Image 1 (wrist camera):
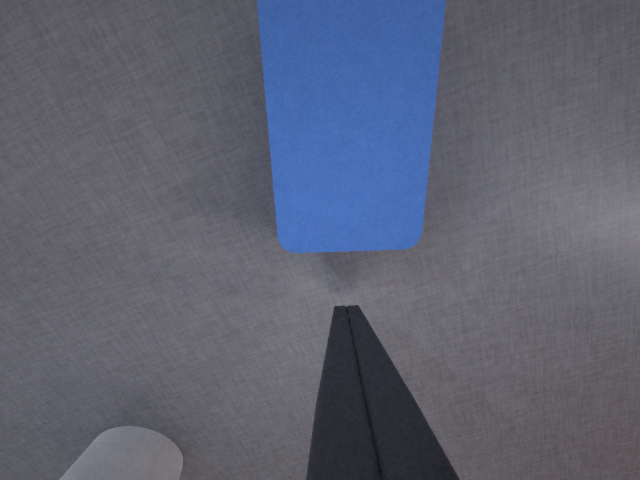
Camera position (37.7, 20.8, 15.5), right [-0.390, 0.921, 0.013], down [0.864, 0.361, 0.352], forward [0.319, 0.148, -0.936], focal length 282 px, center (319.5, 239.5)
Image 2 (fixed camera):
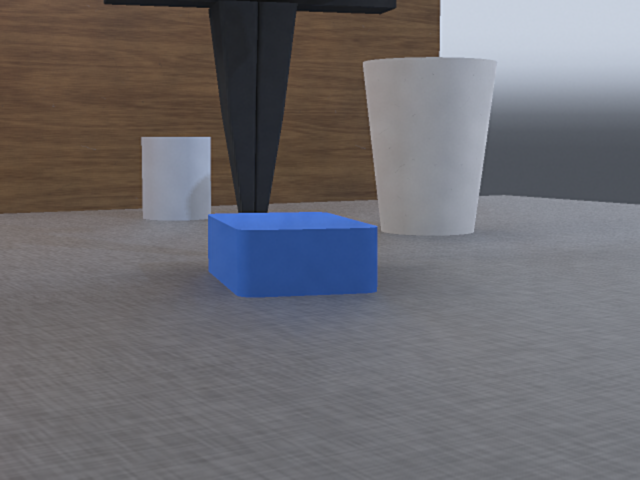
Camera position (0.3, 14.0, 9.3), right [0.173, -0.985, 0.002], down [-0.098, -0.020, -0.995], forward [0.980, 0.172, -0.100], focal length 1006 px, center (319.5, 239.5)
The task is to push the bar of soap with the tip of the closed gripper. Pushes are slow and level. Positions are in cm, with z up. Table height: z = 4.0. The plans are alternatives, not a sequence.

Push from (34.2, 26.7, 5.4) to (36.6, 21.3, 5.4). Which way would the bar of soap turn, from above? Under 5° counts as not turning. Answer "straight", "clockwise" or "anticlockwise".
anticlockwise

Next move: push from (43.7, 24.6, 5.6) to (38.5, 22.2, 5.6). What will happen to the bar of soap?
It slides along with almost no turn.

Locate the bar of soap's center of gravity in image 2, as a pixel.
(286, 250)

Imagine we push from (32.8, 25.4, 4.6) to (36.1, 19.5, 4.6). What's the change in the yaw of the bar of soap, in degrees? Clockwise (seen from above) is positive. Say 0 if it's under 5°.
-45

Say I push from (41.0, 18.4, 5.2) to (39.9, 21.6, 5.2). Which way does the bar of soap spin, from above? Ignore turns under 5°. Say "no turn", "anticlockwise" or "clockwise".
anticlockwise

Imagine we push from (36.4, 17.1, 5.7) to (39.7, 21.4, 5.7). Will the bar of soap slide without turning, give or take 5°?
No

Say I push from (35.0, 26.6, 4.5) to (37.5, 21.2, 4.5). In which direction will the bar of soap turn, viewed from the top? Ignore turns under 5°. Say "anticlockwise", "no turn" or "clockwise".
no turn

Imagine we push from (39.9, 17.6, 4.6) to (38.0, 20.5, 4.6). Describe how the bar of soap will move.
It slides along with almost no turn.

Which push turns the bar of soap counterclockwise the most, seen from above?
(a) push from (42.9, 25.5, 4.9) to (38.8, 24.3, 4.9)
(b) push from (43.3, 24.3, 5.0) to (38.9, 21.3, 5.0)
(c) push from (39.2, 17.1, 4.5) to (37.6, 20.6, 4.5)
(a)

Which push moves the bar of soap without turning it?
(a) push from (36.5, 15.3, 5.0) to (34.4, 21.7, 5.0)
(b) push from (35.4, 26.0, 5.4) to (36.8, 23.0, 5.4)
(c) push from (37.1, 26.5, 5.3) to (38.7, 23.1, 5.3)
(b)
